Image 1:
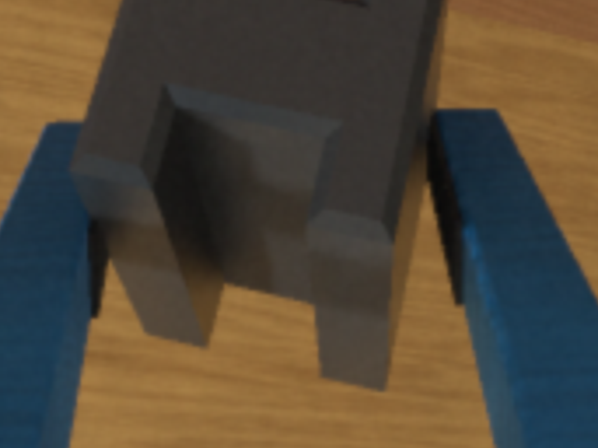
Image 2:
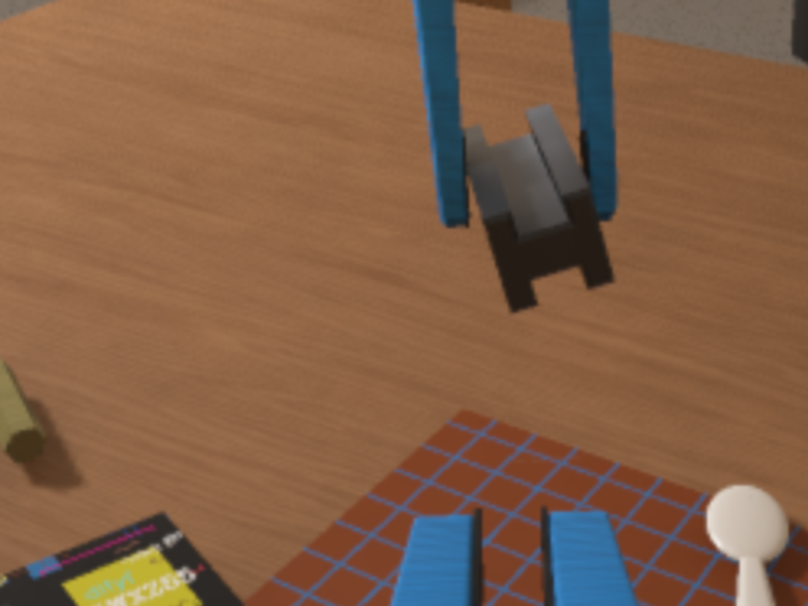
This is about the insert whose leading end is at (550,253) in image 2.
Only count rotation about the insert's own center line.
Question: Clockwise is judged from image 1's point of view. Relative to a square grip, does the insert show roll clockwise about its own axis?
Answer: Yes
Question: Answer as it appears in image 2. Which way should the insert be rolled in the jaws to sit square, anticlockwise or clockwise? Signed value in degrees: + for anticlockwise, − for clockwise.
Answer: -15
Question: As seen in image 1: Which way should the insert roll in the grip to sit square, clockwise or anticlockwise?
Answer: Anticlockwise
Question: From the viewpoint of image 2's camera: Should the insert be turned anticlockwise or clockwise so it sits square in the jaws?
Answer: Clockwise
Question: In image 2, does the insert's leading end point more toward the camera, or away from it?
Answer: Toward
